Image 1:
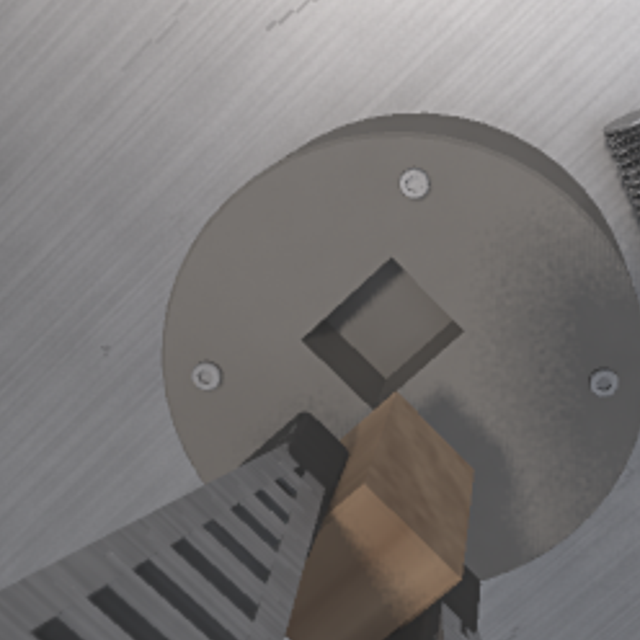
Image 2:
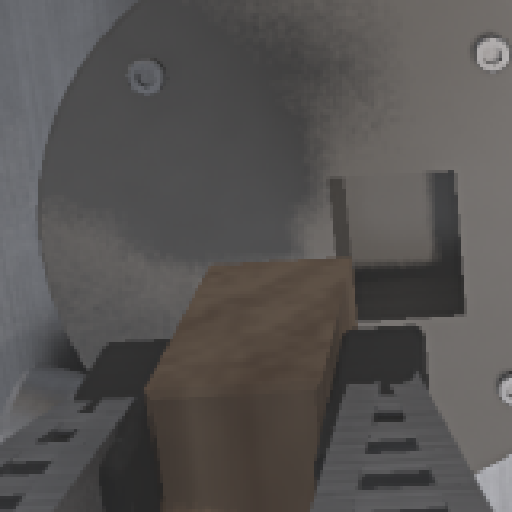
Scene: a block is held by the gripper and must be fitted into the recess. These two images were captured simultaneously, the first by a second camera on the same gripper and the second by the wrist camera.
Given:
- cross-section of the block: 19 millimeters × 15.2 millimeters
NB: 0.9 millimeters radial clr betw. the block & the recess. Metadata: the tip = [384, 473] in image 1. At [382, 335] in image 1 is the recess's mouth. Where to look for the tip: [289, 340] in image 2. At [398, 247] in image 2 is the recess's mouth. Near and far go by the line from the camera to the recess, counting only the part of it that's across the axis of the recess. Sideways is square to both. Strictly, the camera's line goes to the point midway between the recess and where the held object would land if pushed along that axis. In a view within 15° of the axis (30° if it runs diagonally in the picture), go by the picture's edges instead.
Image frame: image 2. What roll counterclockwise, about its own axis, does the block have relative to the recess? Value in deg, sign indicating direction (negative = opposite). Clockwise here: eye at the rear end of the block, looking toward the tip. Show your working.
Across its tip, its midline runs from [226, 343] to [353, 336]
Matched to the recess, that would run from [226, 344] to [353, 335]
So it's rolled about 1° clockwise
So: -1
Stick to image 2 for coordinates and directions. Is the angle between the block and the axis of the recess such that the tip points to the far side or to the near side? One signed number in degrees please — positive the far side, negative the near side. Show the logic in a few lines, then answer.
If it were straight, the block would be seen about 25° from end-on
It's seen about 26° from end-on
Its rear end leans 26 - 25 = 1° to the far side, so its tip points to the near side
So: -1
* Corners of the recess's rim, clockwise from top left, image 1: [300, 339], [391, 256], [464, 331], [374, 411]
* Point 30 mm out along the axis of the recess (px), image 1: [353, 402]
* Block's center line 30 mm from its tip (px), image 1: [349, 586]
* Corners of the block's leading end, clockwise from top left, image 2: [217, 267], [346, 260], [359, 409], [234, 416]
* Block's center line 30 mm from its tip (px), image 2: [244, 484]
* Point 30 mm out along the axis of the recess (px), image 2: [380, 336]
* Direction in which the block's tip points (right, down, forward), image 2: [-0.03, -0.27, 0.96]
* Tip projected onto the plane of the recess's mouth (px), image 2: [327, 236]
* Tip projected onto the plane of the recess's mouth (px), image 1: [412, 383]
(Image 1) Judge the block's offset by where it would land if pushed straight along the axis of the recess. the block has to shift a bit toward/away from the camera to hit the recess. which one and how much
toward, 6.2 mm
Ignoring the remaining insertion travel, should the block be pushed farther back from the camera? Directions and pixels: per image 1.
No.
